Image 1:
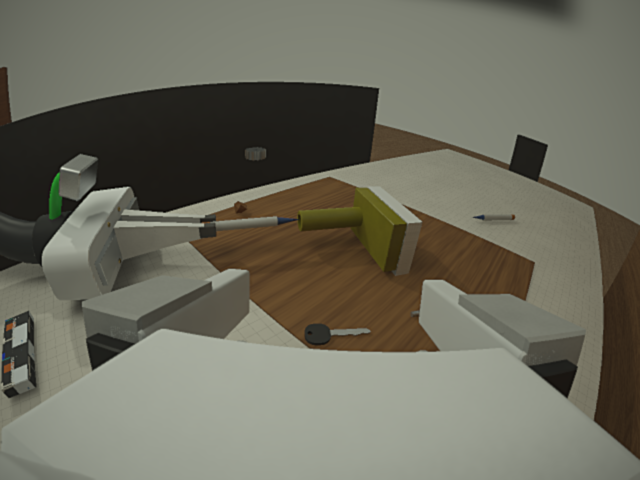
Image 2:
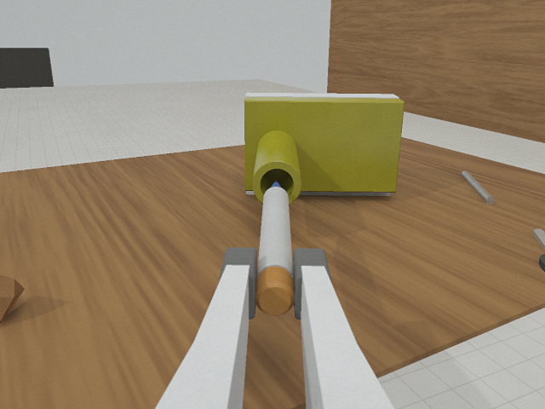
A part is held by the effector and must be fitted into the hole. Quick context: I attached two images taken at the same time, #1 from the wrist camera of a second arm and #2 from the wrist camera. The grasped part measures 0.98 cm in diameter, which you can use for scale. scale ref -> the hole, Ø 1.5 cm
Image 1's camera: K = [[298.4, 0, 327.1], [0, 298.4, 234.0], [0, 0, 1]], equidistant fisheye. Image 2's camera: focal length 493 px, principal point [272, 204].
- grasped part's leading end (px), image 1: [298, 219]
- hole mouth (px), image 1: [299, 221]
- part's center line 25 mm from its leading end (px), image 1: [274, 221]
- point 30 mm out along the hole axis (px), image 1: [271, 223]
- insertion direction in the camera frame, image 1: [0.95, -0.09, 0.31]
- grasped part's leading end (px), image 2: [276, 181]
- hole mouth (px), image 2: [276, 185]
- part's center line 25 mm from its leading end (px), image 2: [275, 200]
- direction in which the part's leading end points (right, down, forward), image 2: [0.01, -0.34, 0.94]
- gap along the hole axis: 1.4 mm
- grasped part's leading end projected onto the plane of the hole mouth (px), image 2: [276, 180]
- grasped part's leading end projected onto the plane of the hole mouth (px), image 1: [299, 219]
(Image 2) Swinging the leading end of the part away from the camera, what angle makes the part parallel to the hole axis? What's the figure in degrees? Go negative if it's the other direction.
0
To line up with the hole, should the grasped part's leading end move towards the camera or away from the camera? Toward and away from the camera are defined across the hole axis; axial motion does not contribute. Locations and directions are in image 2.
away
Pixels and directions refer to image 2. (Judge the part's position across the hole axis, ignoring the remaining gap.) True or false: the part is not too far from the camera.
True
